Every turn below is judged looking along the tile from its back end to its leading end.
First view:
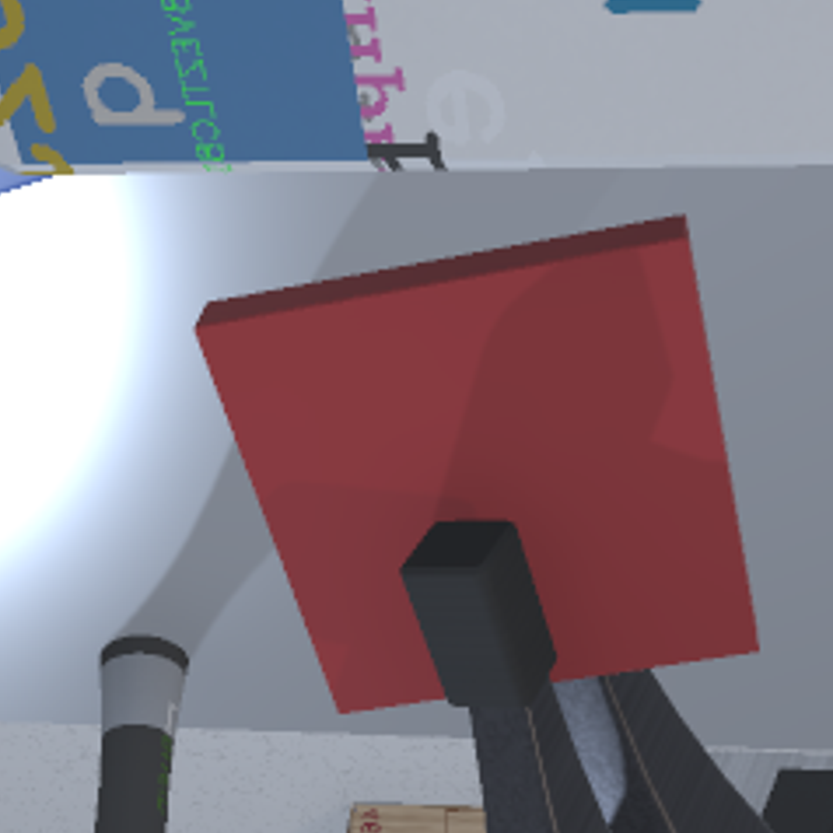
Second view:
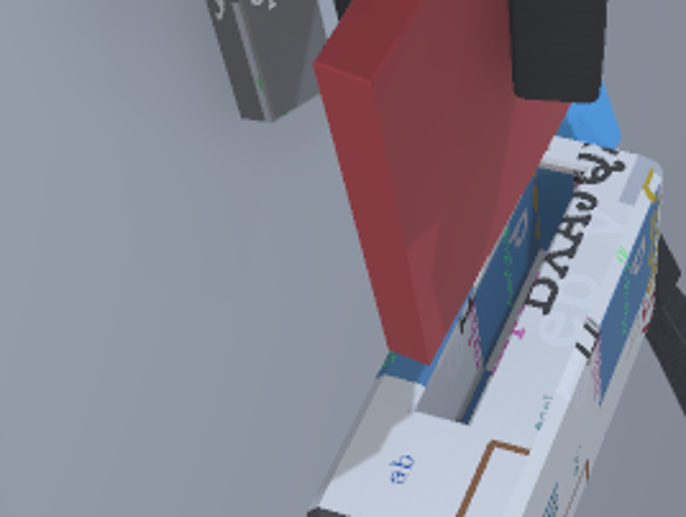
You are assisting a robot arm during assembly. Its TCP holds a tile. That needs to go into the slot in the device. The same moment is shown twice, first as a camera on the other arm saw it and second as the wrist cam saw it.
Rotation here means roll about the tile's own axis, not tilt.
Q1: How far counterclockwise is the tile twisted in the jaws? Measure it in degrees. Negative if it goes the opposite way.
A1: -19
